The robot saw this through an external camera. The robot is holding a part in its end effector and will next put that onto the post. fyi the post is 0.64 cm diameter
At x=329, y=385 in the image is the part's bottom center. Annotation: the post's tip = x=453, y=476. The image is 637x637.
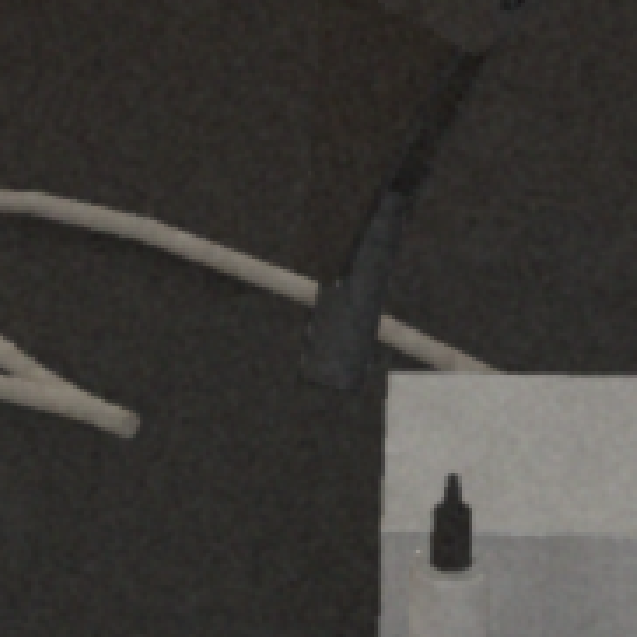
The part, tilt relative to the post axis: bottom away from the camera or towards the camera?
towards

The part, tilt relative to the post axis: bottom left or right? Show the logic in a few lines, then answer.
Bottom at x=329, y=385
20 mm back along its center line: x=361, y=251
If it were straight, that would be at x=330, y=264
The difference has a component of 30.5 px right
At about 6.97 px/mm, that's 30.5 / 6.97 = 4.4 mm
Its top leans asin(4.4 / 20) = 13° that way, so its bottom points left
Answer: left

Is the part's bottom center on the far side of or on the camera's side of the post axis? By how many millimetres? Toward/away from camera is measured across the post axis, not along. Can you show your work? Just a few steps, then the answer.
Bottom at x=329, y=385, post at x=453, y=476
Gap along the axis ≈ 9.7 mm
Pushed straight on, it lands at x=329, y=442
Its miss has a component of 32.6 px away from the camera
Scale that way ≈ 3.62 px/mm
Offset = 32.6 / 3.62 = 9.0 mm
Answer: far side, 9.0 mm

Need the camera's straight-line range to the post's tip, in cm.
52.4 cm

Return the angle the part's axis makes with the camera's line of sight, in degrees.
86 degrees

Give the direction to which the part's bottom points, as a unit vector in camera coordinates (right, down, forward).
[-0.23, 0.97, 0.12]

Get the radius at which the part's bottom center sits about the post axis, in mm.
20.2 mm
